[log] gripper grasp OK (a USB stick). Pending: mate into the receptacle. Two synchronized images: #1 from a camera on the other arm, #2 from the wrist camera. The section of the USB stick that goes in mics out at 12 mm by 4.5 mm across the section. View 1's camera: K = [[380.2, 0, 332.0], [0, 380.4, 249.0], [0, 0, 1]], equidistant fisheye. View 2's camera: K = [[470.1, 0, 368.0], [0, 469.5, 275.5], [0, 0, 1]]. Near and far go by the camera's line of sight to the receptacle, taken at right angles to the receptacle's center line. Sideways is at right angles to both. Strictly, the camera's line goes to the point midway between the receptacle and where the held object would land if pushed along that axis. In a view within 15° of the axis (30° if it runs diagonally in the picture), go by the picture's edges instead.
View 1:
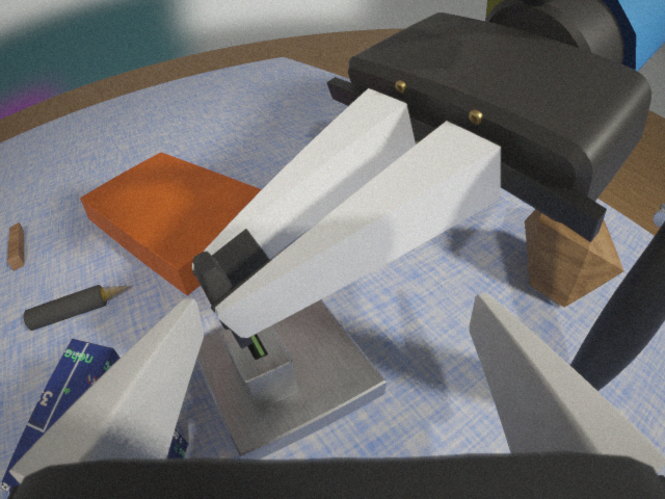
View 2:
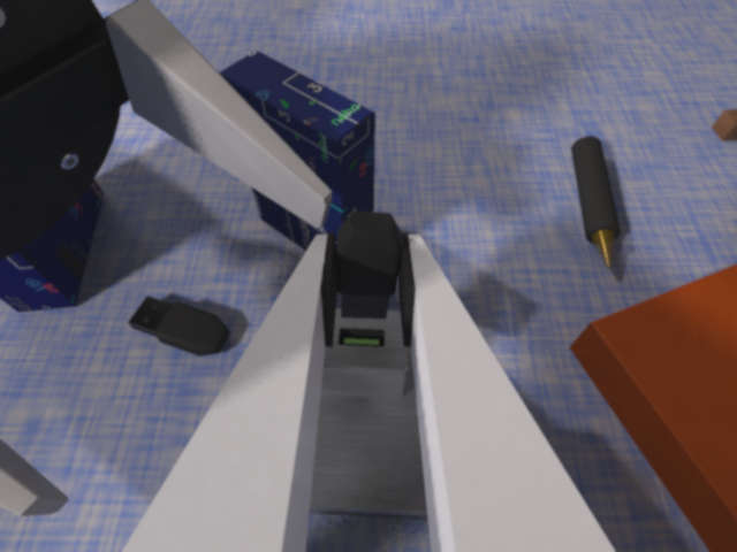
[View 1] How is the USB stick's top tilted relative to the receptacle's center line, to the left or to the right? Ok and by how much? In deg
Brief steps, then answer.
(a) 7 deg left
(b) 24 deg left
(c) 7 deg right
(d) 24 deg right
Lower end at (240, 334)
30 mm back along its center line: (208, 271)
If it were straight, that would be at (221, 269)
The difference has a component of 12.9 px to the left
At about 3.5 px/mm, that's 12.9 / 3.5 = 3.7 mm
Its top leans asin(3.7 / 30) = 7° that way, so its lower end points to the right
Answer: a
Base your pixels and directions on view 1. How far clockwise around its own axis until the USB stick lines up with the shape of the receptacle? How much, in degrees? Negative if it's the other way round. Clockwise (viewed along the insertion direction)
3
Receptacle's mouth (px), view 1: (254, 344)
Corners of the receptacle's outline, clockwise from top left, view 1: (241, 334), (254, 329), (268, 354), (254, 360)
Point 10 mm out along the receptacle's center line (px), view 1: (249, 327)
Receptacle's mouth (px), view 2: (361, 337)
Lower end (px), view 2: (363, 312)
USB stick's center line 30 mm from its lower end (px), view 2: (370, 232)
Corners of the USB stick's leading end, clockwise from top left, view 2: (341, 304), (385, 305), (386, 319), (340, 318)
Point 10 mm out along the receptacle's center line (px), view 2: (361, 320)
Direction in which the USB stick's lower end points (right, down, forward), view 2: [-0.06, 0.64, 0.77]
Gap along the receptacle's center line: 7.7 mm
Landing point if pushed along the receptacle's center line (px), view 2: (363, 325)
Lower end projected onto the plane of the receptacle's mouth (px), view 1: (244, 347)
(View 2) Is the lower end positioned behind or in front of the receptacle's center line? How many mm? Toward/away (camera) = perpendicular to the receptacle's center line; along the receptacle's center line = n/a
Behind, 3.7 mm
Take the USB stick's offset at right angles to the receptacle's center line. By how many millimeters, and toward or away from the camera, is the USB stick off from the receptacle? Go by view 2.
3.7 mm away from the camera.
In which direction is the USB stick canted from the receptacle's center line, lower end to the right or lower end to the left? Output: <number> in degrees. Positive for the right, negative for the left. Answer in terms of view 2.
-3
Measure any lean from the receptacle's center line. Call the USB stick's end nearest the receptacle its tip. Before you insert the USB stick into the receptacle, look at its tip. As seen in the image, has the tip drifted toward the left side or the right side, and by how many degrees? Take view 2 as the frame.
The left side, 3 degrees
